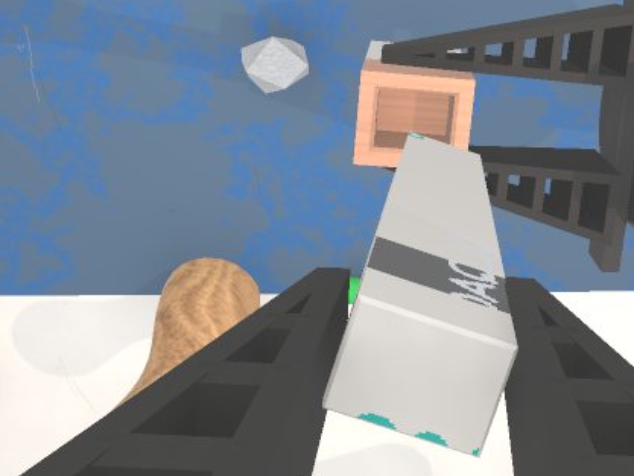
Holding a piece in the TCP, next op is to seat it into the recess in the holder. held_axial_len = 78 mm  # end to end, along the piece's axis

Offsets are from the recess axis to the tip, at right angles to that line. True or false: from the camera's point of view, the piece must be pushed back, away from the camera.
False

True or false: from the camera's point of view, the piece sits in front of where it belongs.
False

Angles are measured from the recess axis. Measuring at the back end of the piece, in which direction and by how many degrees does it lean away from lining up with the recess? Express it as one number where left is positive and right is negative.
+3°

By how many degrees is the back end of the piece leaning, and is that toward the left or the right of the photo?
3°, toward the left.

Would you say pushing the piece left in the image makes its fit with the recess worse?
No

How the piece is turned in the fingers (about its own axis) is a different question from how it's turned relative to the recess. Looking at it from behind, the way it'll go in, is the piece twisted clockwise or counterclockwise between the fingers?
clockwise

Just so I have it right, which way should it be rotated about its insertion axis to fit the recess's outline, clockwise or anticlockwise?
Anticlockwise

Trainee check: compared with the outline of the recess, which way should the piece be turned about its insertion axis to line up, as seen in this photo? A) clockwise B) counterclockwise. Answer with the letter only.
B

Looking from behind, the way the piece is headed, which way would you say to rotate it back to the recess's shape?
Counterclockwise.

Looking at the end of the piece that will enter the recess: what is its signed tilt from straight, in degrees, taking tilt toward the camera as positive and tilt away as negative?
-6°

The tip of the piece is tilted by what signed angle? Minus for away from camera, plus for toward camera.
-6°
